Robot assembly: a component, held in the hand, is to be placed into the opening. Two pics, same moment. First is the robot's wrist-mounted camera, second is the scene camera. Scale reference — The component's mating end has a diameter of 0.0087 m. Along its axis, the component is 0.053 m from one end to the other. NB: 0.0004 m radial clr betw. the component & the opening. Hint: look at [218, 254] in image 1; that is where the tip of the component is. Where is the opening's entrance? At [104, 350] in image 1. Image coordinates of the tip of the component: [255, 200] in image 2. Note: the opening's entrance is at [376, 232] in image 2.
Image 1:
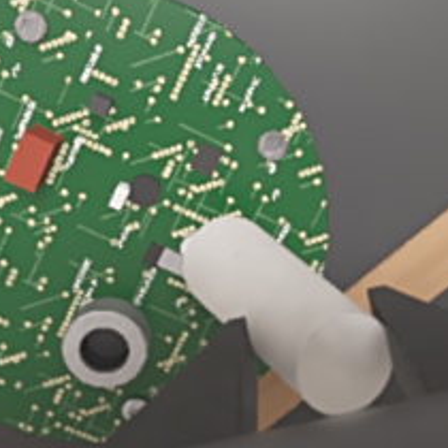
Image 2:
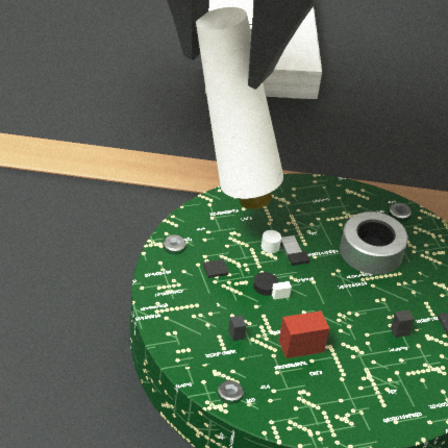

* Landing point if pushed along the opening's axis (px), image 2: [252, 221]
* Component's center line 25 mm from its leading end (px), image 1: [264, 293]
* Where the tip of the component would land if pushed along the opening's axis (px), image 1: [219, 241]
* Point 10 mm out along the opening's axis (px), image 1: [95, 375]
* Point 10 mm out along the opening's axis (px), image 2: [382, 205]

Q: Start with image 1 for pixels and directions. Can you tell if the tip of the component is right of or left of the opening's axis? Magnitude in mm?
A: 17.1 mm right

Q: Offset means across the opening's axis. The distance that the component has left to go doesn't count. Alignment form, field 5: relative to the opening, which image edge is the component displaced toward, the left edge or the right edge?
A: Right edge
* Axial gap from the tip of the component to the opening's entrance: 7.6 mm
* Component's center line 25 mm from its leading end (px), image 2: [240, 118]

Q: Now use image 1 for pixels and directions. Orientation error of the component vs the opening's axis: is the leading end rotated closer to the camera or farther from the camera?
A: Farther

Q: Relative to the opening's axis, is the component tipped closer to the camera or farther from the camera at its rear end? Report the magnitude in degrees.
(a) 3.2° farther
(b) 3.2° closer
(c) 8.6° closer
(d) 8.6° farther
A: c

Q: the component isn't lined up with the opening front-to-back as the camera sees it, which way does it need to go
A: back, away from the camera

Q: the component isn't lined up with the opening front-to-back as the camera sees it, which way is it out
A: forward, toward the camera

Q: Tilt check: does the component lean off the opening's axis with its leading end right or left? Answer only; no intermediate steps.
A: Left
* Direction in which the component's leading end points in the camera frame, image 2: [0.21, 0.82, 0.54]
